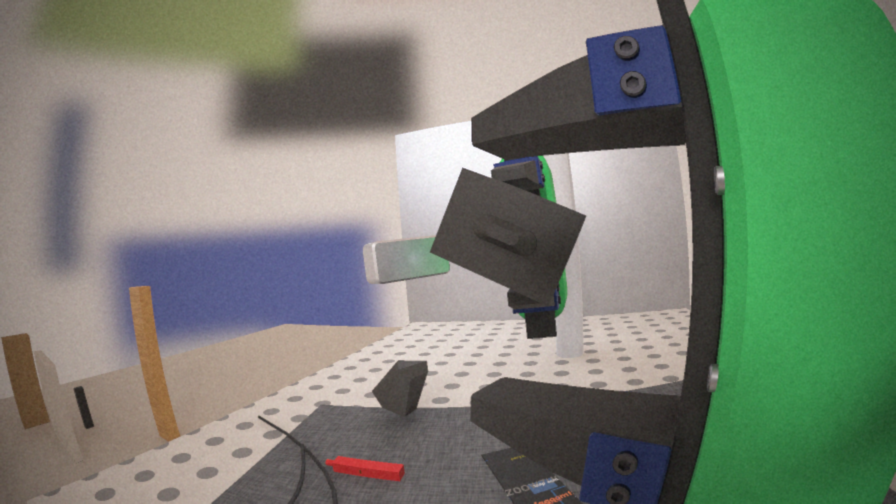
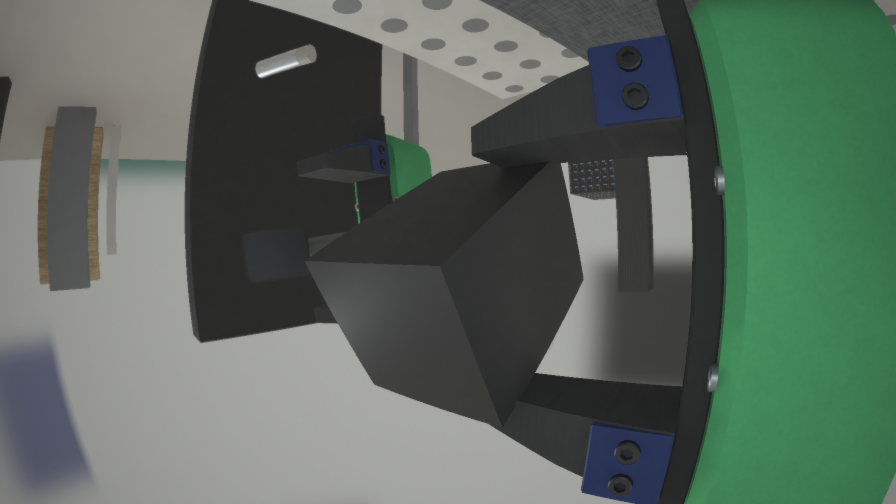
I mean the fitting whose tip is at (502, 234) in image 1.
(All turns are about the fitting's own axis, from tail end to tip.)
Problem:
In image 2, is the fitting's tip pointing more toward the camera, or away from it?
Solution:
away
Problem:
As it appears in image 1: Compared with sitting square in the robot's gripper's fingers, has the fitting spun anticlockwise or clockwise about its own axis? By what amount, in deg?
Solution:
clockwise, 30°
